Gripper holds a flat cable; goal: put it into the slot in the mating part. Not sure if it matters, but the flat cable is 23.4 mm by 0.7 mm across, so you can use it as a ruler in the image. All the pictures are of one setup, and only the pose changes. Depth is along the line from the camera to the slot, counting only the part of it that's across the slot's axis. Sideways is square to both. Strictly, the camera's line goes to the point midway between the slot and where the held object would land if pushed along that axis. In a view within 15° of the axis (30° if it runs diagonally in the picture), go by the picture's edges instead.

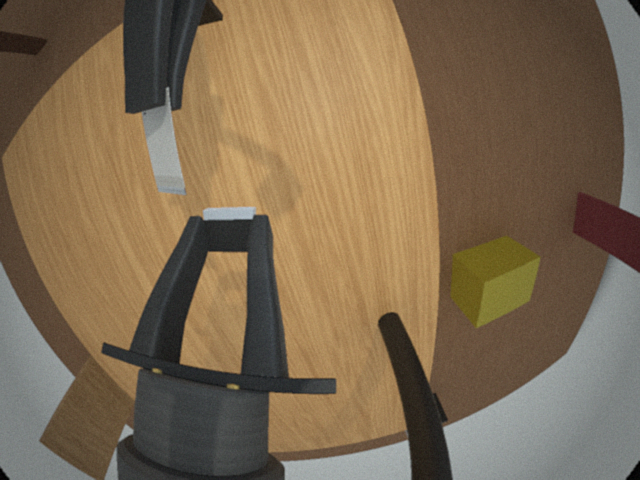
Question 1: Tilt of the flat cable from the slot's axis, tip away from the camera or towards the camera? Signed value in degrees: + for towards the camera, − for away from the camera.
-14
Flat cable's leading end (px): (171, 193)
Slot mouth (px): (228, 208)
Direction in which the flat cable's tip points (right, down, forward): [-0.02, 0.81, 0.58]

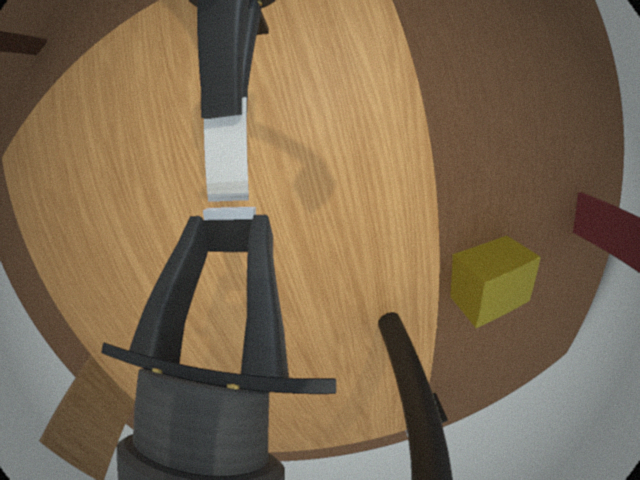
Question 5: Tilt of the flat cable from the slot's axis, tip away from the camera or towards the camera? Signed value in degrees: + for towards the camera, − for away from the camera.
0
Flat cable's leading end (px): (228, 200)
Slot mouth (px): (228, 208)
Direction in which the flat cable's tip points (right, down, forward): [0.00, 0.94, 0.34]

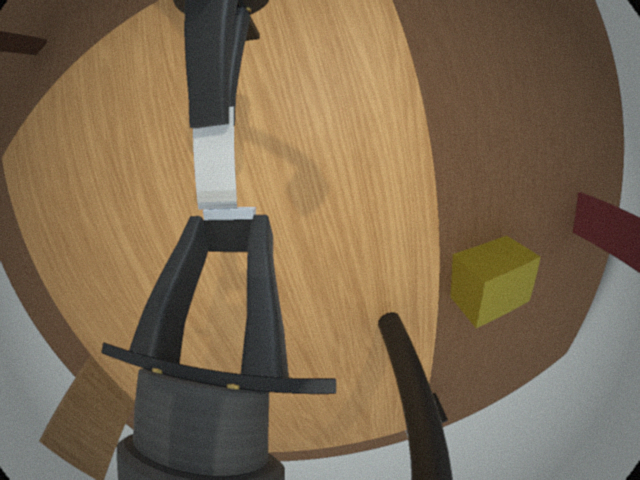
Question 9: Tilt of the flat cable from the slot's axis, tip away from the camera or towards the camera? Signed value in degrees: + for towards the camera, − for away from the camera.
0
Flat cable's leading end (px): (217, 208)
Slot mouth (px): (228, 208)
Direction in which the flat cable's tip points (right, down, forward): [0.00, 0.94, 0.34]

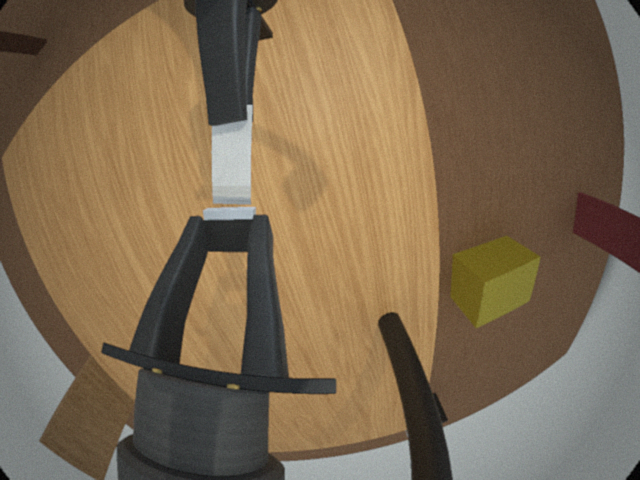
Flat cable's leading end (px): (231, 203)
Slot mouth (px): (228, 208)
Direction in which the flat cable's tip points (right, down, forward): [-0.05, 0.94, 0.34]

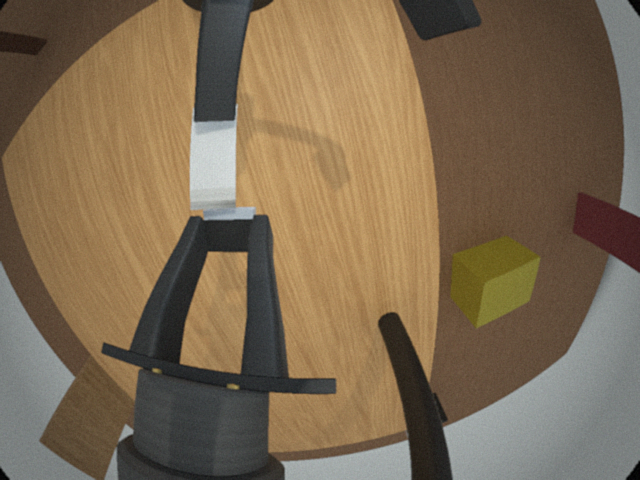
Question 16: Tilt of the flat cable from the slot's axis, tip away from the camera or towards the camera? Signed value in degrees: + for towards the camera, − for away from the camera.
10
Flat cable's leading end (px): (212, 208)
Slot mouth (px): (228, 208)
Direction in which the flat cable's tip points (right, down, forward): [0.01, 0.99, 0.16]
